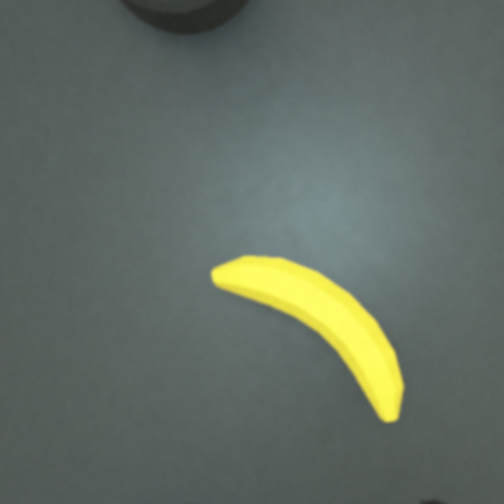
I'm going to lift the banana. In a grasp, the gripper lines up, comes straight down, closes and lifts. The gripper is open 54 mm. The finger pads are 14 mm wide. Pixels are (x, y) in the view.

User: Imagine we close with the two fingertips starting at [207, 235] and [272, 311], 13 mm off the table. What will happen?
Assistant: A finger hits the banana on the way in.
